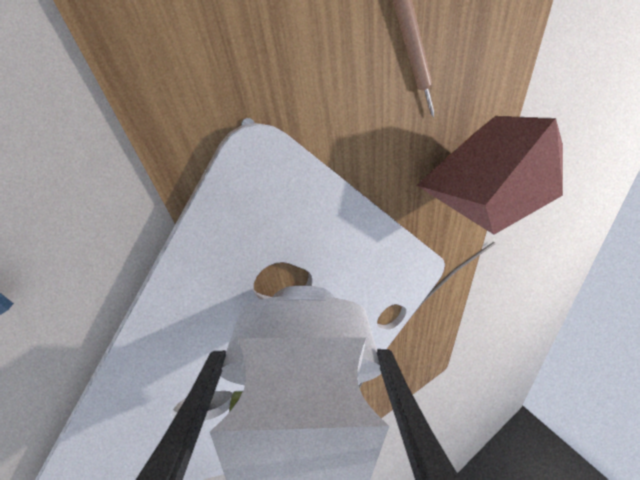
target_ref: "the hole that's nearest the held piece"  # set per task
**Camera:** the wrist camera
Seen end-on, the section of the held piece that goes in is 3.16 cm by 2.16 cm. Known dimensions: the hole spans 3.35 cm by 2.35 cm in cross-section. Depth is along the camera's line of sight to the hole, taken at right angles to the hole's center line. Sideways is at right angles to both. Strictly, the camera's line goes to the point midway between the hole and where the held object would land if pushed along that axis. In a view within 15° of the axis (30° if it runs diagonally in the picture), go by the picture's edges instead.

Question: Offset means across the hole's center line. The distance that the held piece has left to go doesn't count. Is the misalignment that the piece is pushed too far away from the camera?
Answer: Yes
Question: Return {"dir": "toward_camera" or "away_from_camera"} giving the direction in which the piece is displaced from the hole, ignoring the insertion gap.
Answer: {"dir": "away_from_camera"}
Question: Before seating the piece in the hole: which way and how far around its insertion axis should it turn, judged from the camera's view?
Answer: clockwise 35°
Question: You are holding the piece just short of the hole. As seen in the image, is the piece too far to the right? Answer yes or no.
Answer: Yes
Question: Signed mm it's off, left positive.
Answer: -3.1 mm
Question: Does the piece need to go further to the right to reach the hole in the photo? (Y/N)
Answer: N
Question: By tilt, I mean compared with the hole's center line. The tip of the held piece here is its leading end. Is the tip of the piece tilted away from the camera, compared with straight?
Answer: Yes
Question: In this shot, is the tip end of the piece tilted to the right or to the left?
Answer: It's tilted to the right.
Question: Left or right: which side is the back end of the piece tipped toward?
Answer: Left
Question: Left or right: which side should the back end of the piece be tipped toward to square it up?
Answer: Right
